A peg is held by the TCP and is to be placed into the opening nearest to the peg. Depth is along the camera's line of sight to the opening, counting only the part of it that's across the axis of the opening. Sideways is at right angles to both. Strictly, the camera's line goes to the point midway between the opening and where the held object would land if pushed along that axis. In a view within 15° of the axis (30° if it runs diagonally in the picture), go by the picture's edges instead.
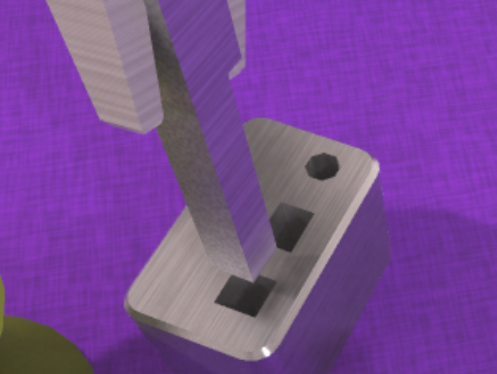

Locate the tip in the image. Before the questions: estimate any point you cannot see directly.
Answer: (244, 257)

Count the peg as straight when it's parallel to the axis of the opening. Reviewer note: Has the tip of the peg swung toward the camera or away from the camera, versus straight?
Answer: The tip has swung 2.9° toward the camera.

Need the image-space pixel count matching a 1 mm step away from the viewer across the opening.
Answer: 3.2

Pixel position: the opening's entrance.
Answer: (245, 291)

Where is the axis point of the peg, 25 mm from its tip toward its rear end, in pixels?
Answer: (220, 185)

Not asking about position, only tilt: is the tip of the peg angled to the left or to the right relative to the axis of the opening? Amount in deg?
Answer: 3.1 degrees left

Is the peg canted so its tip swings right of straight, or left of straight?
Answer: Left

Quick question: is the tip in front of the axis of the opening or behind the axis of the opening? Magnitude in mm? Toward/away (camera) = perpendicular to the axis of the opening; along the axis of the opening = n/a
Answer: 3.0 mm behind

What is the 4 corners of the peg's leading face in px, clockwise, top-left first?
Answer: (236, 233), (277, 248), (253, 282), (211, 266)

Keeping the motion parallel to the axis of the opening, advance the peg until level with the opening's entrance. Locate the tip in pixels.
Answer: (253, 278)

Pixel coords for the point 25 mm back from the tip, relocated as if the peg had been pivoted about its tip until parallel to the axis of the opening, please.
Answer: (216, 190)
